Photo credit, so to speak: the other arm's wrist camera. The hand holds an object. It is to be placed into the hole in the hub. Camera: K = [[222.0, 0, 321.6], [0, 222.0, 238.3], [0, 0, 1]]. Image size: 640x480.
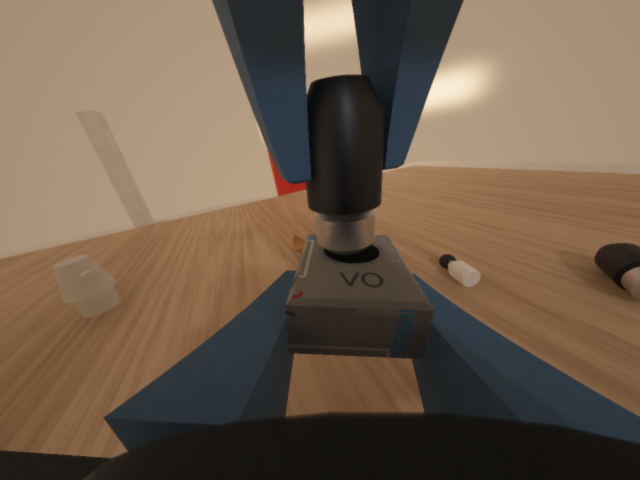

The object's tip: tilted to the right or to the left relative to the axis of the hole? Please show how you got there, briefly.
Tip at [345, 244]
30 mm back along its center line: [341, 142]
If it were straight, that would be at [350, 142]
The difference has a component of 8.1 px to the left
At about 3.81 px/mm, that's 8.1 / 3.81 = 2.1 mm
Its back end leans asin(2.1 / 30) = 4° that way, so its tip points to the right
=> Right
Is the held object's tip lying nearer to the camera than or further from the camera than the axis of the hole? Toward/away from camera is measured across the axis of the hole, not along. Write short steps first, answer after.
Tip at [345, 244], hole at [351, 250]
Gap along the axis ≈ 3.0 mm
Pushed straight in, it lands at [345, 253]
Its miss has a component of 3.3 px nearer to the camera
Scale that way ≈ 1.3 px/mm
Offset = 3.3 / 1.3 = 2.5 mm
=> Nearer
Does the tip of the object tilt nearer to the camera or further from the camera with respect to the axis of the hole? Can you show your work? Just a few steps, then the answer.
If it were straight, the object would be seen about 66° from end-on
It's seen about 62° from end-on
Its back end leans 66 - 62 = 4° nearer to the camera, so its tip points further from the camera
=> Further
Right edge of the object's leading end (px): [365, 244]
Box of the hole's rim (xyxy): [323, 239, 379, 263]
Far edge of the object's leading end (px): [346, 236]
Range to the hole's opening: 7.5 cm
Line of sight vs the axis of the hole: 65 degrees
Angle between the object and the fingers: 0 degrees
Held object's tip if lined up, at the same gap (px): [351, 241]
